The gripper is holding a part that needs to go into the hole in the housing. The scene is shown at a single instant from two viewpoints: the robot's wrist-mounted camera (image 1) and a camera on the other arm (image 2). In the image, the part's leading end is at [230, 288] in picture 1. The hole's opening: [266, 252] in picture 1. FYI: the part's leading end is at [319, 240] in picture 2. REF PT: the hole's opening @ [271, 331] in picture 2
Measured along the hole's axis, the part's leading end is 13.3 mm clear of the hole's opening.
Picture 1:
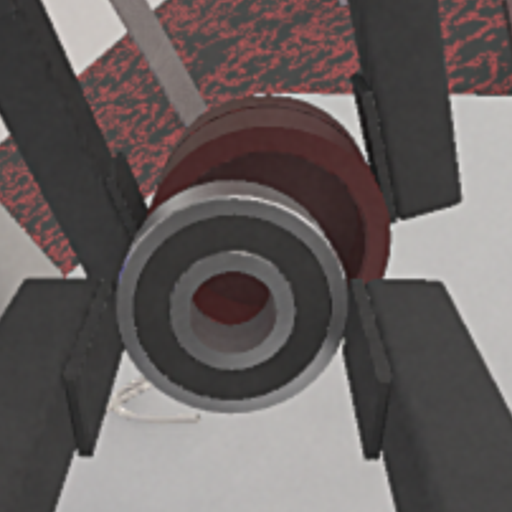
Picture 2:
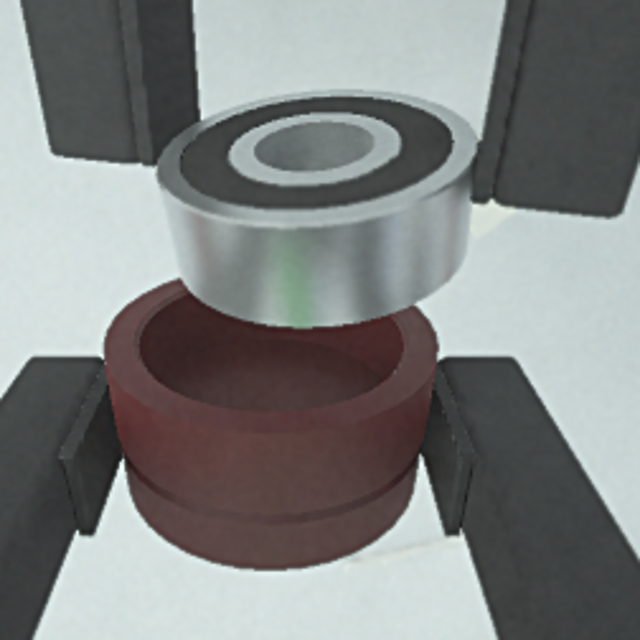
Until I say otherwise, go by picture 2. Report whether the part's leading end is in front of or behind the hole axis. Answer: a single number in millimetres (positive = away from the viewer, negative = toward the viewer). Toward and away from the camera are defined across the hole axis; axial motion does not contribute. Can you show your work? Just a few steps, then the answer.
Picture 2: leading end at [319, 240], hole at [271, 331]
Picture 1: leading end at [230, 288], hole at [266, 252]
Let g be the gap along the axis, d the offset away from picture 2's camera, and s the offset to the right in picture 2
s ≈ 5.8 mm
In picture 2 it looks 10.7 mm out along the axis: 0.87 g + 0.49 d - 0.02 s = 10.7
In picture 1 it looks 5.4 mm out along the axis: 0.43 g + 0.88 d + 0.21 s = 5.4
Solving: g = 13.5 mm, d = -1.8 mm
Answer: -1.8
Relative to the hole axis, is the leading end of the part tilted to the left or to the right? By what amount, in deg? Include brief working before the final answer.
Leading end at [319, 240]
10 mm back along its center line: [314, 156]
If it were straight, that would be at [323, 151]
The difference has a component of 9.2 px to the left
At about 9.19 px/mm, that's 9.2 / 9.19 = 1.0 mm
Its tail end leans asin(1.0 / 10) = 6° that way, so its leading end points to the right
Answer: Right, 6 degrees
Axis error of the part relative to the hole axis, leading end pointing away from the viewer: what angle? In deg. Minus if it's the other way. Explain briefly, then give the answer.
If it were straight, the part would be seen about 69° from end-on
It's seen about 61° from end-on
Its tail end leans 69 - 61 = 8° toward the viewer, so its leading end points away from the viewer
Answer: 8
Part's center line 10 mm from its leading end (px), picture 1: [232, 310]
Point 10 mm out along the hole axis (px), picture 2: [271, 260]
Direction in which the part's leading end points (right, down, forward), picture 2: [0.09, 0.70, 0.70]
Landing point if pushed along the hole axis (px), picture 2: [315, 338]
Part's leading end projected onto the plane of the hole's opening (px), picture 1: [232, 252]
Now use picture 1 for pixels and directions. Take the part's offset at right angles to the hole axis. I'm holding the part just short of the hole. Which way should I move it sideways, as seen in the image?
Right.
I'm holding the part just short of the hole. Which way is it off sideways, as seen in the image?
Left.
